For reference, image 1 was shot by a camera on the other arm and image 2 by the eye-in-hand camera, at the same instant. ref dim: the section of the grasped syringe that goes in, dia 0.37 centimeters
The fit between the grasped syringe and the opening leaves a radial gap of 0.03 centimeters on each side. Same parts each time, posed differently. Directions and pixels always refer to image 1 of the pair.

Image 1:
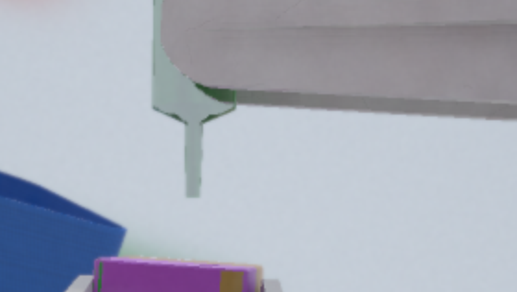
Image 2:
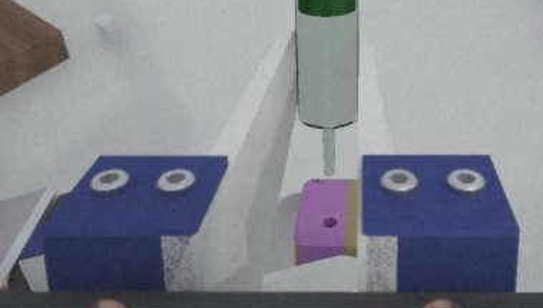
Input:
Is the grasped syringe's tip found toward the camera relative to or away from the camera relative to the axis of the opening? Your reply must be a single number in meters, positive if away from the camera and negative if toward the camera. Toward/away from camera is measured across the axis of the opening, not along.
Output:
0.001
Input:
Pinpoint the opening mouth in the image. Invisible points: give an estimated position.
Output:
[208, 264]
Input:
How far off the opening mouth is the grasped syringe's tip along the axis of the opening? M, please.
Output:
0.013 m

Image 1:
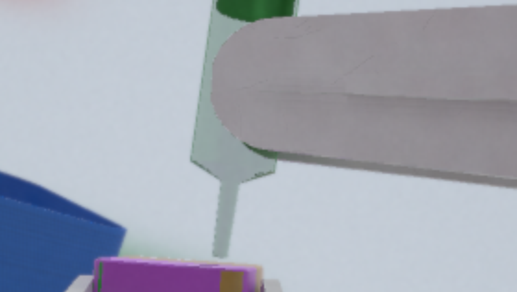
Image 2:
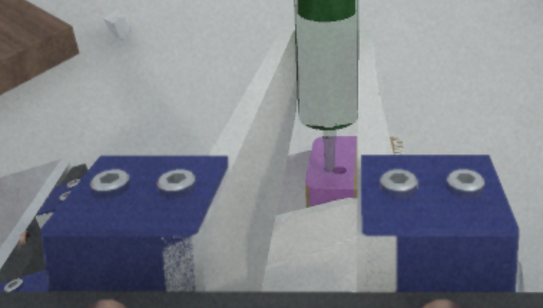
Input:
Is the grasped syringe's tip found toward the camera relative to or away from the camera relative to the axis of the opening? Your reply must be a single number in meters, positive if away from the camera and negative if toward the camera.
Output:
-0.003
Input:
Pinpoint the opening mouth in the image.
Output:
[208, 264]
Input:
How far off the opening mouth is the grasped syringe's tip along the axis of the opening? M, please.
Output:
0.002 m

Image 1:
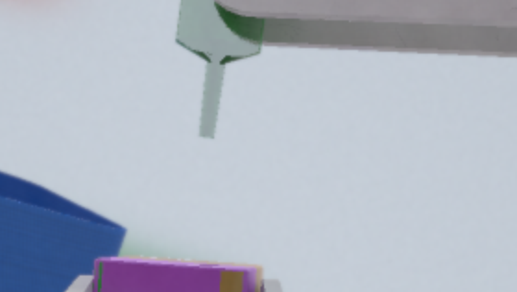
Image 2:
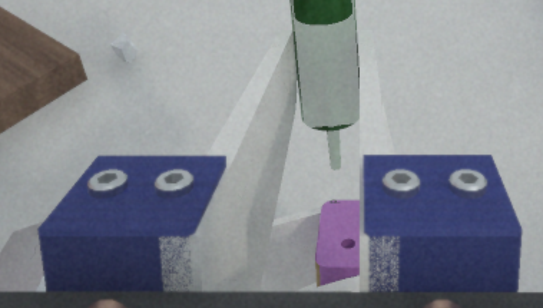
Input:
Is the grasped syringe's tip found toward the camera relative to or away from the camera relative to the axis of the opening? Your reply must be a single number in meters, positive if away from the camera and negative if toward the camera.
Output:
-0.003
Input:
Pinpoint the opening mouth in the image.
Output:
[208, 264]
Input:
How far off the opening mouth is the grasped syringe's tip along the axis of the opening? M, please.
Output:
0.025 m

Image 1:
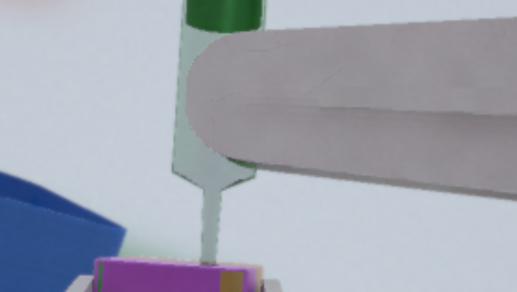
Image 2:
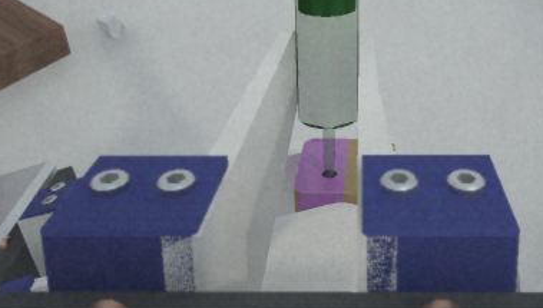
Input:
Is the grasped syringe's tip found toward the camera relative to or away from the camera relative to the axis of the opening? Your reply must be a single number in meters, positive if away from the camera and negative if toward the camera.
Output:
0.000
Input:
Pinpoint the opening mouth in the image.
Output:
[208, 264]
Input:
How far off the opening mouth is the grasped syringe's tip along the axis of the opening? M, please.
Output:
0.000 m

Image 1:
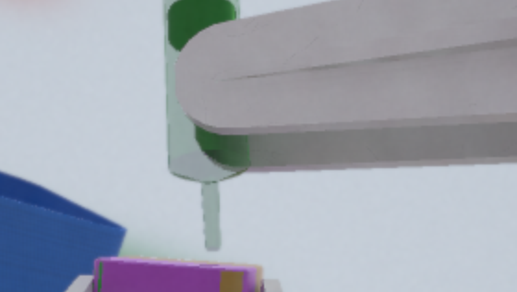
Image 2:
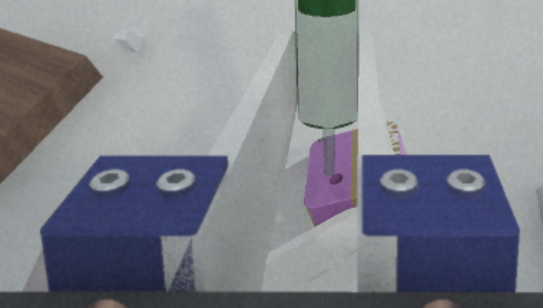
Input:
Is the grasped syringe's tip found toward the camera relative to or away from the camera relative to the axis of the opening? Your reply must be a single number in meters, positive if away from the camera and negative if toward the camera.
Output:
-0.001
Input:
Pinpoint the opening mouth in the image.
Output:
[208, 264]
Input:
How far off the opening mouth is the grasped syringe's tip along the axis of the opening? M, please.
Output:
0.003 m

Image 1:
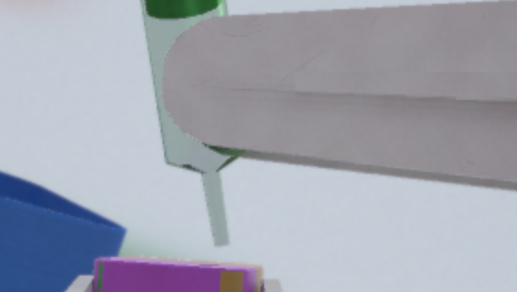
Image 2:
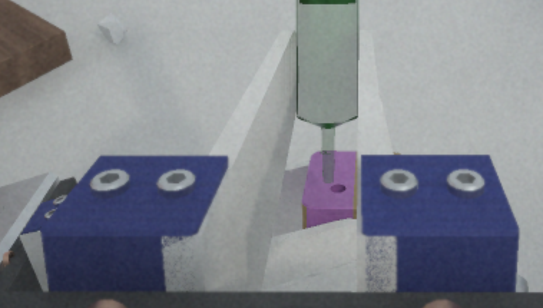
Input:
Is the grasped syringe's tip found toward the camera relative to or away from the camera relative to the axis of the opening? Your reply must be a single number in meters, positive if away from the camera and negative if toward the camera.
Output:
-0.003
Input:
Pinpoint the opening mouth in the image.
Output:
[208, 264]
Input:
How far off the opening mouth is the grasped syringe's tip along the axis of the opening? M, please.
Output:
0.004 m
